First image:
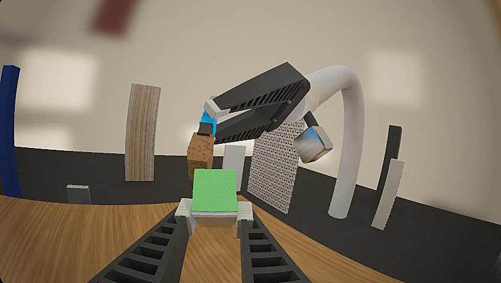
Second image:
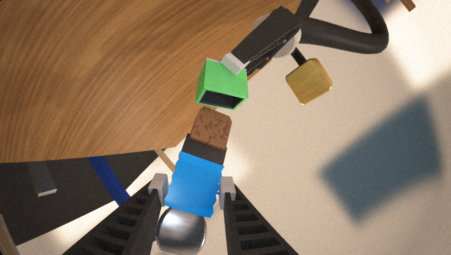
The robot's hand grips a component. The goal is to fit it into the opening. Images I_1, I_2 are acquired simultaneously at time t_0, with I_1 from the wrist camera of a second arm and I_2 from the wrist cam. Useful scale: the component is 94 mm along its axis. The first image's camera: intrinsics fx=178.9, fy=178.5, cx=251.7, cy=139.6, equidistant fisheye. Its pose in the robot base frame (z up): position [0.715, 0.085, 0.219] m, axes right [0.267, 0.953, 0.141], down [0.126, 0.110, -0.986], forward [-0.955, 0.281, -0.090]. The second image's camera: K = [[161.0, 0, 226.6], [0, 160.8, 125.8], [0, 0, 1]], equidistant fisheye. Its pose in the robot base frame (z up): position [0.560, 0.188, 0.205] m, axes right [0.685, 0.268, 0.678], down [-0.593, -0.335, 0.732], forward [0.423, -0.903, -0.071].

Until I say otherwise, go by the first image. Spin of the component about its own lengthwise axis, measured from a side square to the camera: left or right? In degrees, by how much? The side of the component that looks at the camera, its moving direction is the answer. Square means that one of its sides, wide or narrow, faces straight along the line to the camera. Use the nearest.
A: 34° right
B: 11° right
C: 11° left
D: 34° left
C

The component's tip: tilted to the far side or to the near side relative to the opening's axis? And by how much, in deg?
near side, 15°

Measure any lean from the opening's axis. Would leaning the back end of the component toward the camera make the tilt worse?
No

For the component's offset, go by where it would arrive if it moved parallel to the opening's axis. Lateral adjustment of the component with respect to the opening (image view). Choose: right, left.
Right

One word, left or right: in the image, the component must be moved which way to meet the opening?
right

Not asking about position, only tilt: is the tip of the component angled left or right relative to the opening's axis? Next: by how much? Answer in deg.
left, 6°

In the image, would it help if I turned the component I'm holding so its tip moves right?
Yes

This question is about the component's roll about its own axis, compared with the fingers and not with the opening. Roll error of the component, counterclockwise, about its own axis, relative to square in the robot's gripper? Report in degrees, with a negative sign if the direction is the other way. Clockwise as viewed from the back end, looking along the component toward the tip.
-16
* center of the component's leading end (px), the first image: (197,171)
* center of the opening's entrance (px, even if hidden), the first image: (215,180)
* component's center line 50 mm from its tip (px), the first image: (208,127)
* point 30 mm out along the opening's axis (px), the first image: (216,141)
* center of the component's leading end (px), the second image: (214,115)
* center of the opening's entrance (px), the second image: (220,100)
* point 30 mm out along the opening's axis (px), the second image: (220,144)
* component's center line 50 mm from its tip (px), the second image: (194,183)
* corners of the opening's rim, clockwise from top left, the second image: (207,91), (242,99), (232,108), (200,102)
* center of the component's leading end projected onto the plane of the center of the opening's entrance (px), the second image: (215,107)
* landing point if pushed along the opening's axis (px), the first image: (197,180)

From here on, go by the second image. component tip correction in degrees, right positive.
-13

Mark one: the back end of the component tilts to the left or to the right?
left
